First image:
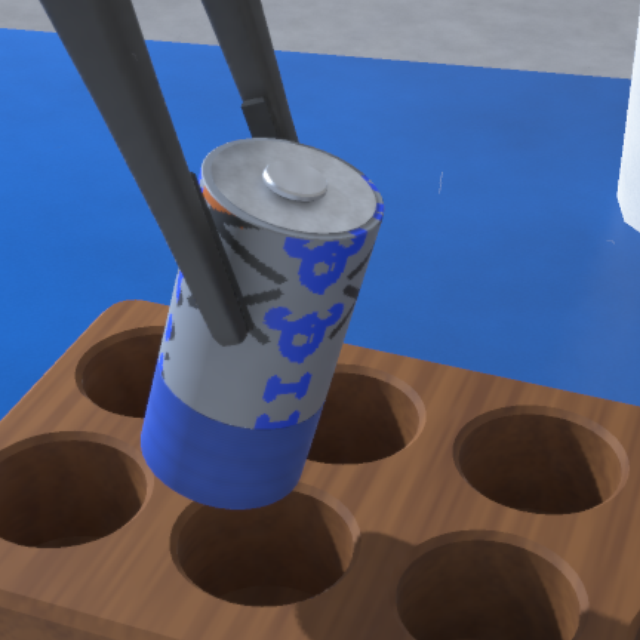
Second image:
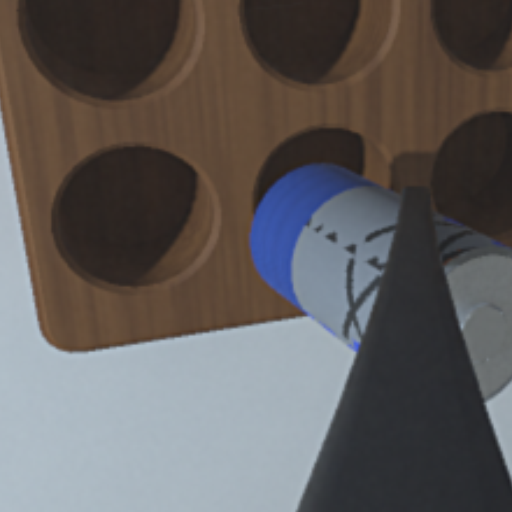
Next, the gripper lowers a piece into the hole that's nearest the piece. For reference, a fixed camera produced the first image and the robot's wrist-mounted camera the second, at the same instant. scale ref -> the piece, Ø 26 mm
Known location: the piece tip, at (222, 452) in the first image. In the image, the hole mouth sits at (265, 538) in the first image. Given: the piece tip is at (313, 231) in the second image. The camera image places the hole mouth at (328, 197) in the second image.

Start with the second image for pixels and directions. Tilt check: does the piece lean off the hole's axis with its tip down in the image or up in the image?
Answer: down
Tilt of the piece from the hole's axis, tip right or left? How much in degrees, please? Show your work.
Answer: Tip at (313, 231)
50 mm back along its center line: (477, 331)
If it were straight, that would be at (407, 358)
The difference has a component of 75.0 px right
At about 6.61 px/mm, that's 75.0 / 6.61 = 11.3 mm
Its back end leans asin(11.3 / 50) = 13° that way, so its tip points left
Answer: left, 13 degrees
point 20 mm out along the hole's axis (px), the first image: (264, 440)
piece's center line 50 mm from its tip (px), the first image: (294, 185)
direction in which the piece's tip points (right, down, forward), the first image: [-0.25, 0.79, 0.56]
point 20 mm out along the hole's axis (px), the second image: (357, 233)
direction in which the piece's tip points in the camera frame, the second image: [-0.56, -0.31, 0.77]
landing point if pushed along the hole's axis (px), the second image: (293, 202)
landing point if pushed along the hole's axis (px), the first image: (224, 529)
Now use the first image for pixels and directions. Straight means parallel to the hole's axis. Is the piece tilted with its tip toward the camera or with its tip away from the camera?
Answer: It's tilted 4° with its tip away from the camera.
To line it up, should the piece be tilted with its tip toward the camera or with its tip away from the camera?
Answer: Tilt it 4° with its tip toward the camera.
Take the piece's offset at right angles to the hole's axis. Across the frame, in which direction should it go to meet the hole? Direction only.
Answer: right
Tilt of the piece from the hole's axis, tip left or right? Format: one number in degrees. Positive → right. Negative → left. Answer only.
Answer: -13
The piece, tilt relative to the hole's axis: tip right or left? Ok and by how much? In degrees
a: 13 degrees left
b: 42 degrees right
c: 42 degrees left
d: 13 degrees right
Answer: a
